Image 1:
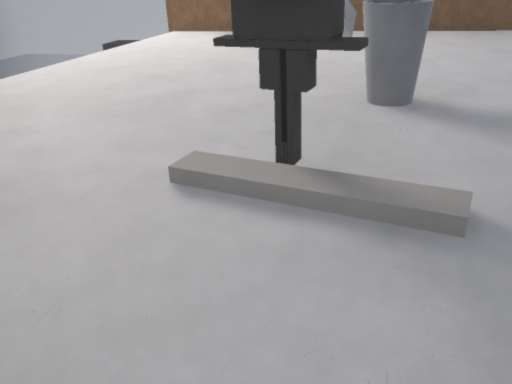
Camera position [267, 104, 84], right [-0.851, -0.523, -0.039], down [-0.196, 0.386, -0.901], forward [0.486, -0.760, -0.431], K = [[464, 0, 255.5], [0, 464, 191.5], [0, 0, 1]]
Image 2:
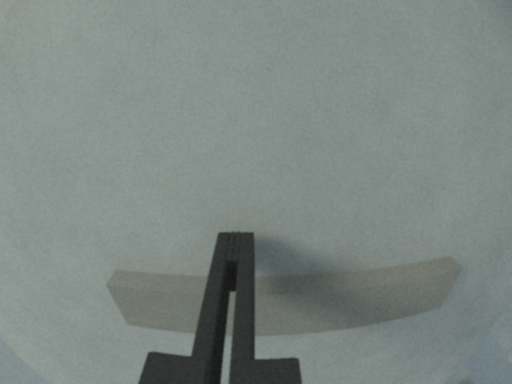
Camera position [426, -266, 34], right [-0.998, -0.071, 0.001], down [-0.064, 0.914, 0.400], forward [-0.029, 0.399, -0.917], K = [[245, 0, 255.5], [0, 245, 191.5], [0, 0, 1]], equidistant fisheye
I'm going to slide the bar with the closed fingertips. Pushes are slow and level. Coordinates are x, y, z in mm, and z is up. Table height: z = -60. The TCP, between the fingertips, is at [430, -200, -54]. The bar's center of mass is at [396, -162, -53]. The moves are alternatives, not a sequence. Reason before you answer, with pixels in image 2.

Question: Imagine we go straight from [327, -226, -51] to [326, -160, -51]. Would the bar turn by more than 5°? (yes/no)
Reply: Center of mass: [298, 306]
Path: [448, 210] to [404, 303]
Looking along the push, its line passes 70 mm left of the center of mass.
Pushing on the left turns it clockwise.
Answer: yes

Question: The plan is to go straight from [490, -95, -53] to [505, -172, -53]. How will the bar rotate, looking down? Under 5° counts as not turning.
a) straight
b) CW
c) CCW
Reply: Center of mass: [298, 306]
Path: [154, 349] to [105, 273]
Looking along the push, its line passes 105 mm left of the center of mass.
Pushing on the left turns it clockwise.
Answer: b

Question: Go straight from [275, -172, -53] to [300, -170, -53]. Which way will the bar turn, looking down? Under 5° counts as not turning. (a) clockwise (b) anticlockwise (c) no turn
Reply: Center of mass: [298, 306]
Path: [461, 279] to [438, 285]
The line of the push goes through the center of mass.
That leaves almost no lever to turn it.
Answer: c
